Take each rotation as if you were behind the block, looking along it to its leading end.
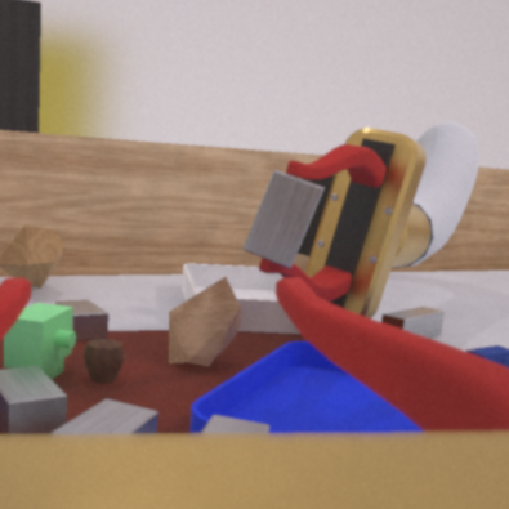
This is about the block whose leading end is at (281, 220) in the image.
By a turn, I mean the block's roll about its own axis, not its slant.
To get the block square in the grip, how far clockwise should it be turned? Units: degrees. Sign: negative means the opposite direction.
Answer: 6.4
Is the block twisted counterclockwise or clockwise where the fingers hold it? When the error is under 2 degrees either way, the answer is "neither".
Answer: Counterclockwise
